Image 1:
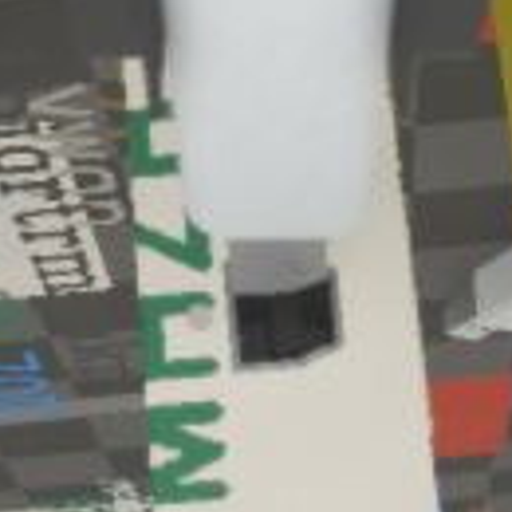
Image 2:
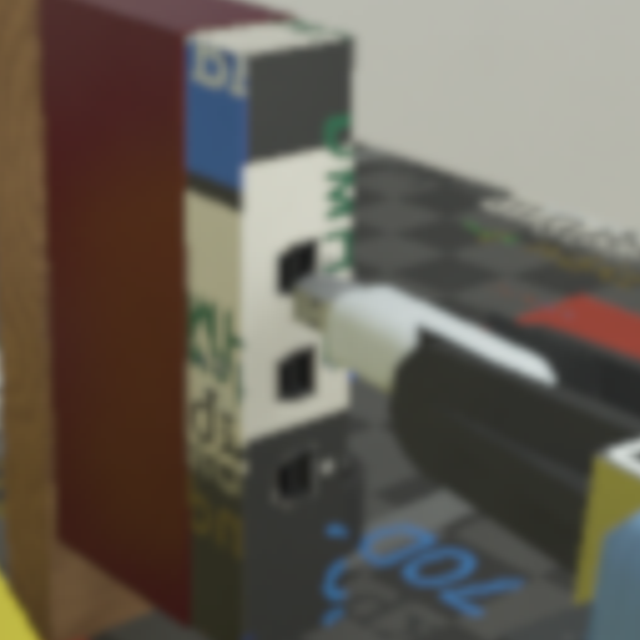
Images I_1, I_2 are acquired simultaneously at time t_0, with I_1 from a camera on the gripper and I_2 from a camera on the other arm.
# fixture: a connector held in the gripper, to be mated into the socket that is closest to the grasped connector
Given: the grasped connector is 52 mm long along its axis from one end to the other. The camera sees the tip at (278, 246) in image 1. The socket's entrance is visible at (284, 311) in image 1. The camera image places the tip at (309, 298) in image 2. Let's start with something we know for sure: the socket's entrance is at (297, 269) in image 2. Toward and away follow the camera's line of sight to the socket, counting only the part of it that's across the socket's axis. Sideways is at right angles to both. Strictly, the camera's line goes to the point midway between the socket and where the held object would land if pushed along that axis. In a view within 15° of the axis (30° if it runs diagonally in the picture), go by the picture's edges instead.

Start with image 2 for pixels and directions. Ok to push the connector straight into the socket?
No. Roll the connector 4.9° counterclockwise, as seen from its back end. Shift the connector 3.4 mm up in the image and 2.2 mm towards the camera. Then guide it straight in.
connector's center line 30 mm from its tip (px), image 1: (277, 25)
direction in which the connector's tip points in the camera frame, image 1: [0.00, 0.36, 0.93]
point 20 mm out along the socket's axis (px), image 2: (379, 305)
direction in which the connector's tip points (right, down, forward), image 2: [-0.71, -0.28, 0.65]
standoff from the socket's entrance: 3.2 mm
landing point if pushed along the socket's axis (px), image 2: (297, 293)
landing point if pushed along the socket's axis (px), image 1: (278, 263)
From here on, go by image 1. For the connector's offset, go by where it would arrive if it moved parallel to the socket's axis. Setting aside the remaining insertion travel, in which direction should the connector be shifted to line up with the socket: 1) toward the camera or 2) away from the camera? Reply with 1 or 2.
1
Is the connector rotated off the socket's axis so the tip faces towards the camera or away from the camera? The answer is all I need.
towards
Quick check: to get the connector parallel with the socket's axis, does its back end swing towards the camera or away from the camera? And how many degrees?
towards, 1.7°
